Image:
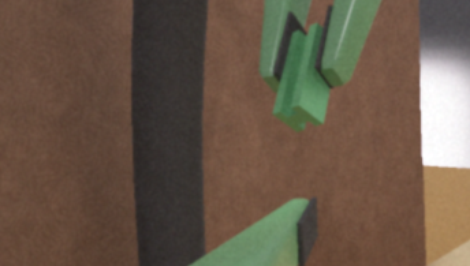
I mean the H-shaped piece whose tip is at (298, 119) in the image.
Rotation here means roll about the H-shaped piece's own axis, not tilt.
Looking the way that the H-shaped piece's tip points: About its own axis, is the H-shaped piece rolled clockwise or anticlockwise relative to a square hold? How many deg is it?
clockwise, 15.2°

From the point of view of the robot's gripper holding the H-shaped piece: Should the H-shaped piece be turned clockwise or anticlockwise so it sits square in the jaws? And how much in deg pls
anticlockwise, 15.2°

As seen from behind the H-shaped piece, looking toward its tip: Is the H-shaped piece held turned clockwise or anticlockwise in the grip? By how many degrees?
clockwise, 15.2°

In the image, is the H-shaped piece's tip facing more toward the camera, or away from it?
toward

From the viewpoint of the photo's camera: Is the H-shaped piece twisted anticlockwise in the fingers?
yes
